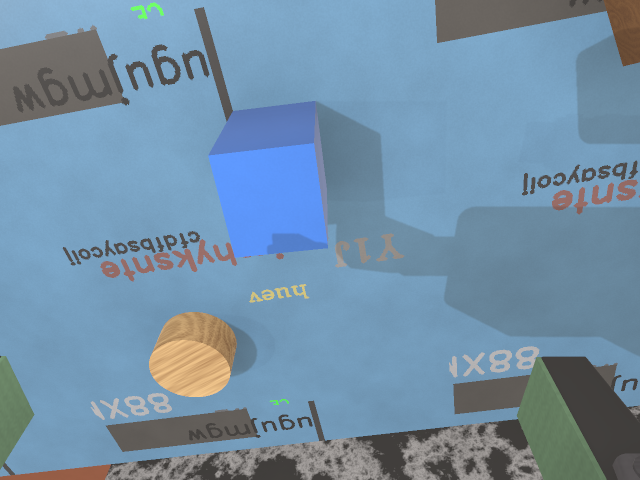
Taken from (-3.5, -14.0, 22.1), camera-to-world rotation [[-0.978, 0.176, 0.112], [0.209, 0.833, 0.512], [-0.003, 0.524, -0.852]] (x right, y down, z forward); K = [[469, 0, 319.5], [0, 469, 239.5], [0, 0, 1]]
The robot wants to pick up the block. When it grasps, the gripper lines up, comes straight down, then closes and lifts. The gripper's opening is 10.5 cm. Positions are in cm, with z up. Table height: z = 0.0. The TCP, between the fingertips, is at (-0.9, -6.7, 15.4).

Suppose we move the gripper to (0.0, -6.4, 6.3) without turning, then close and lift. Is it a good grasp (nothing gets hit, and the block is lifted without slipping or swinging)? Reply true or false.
false
